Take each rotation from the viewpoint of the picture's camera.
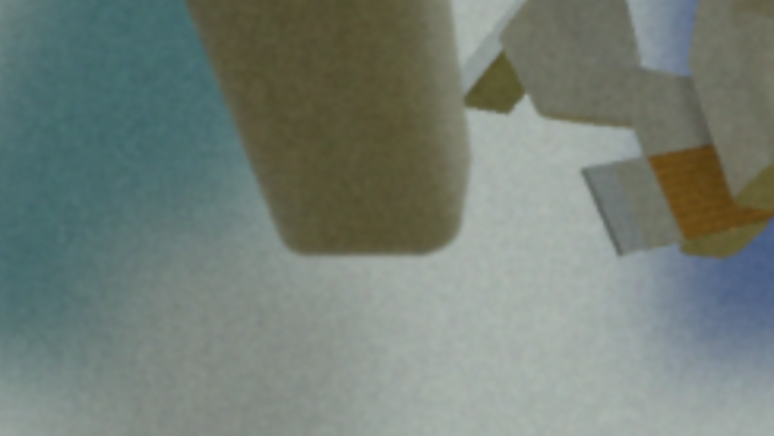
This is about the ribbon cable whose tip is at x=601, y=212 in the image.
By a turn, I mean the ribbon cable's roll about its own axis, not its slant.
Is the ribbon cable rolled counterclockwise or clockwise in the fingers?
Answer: Clockwise
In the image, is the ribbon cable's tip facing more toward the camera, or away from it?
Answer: Toward
